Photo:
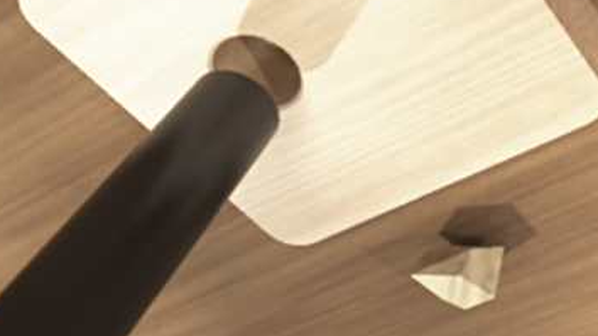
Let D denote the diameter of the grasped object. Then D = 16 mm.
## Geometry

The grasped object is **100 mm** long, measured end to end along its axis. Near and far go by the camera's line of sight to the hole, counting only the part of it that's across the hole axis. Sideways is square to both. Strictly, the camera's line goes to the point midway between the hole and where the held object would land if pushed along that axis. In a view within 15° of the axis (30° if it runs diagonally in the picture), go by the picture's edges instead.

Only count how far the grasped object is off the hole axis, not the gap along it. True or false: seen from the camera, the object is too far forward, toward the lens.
True
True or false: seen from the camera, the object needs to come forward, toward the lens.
False
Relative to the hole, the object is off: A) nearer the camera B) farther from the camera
A
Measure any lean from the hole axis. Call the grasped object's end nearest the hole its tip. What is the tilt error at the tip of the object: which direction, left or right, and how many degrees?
Right, 7.2°
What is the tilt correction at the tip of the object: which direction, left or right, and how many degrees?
Left, 7.2°
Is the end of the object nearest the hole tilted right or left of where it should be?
right
